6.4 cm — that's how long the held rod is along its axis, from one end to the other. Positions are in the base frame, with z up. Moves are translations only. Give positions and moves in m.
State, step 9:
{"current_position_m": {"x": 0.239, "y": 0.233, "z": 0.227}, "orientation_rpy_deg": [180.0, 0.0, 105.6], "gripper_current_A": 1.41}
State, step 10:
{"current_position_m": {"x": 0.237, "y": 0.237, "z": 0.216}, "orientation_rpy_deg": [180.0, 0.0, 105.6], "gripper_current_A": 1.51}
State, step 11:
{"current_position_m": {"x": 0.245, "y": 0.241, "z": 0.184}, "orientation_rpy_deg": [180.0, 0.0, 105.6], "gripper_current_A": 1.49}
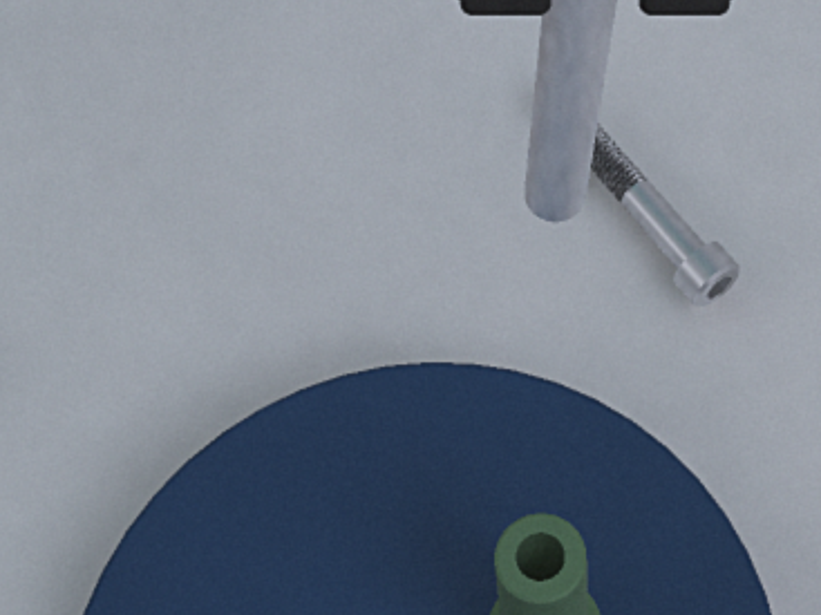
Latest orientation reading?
[180.0, 0.0, 105.6]
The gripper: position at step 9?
{"x": 0.239, "y": 0.233, "z": 0.227}
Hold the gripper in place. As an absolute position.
{"x": 0.245, "y": 0.241, "z": 0.184}
